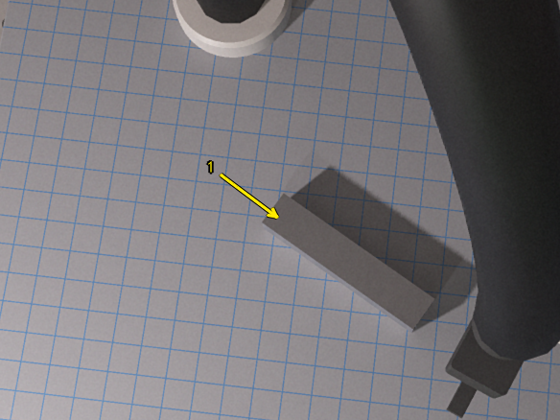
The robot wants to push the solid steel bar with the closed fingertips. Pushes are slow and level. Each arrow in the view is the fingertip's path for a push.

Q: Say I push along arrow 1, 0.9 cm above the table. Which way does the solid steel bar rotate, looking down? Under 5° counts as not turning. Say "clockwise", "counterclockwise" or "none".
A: none

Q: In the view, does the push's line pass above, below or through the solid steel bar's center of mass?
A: Through it

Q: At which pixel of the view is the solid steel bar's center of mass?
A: (347, 263)
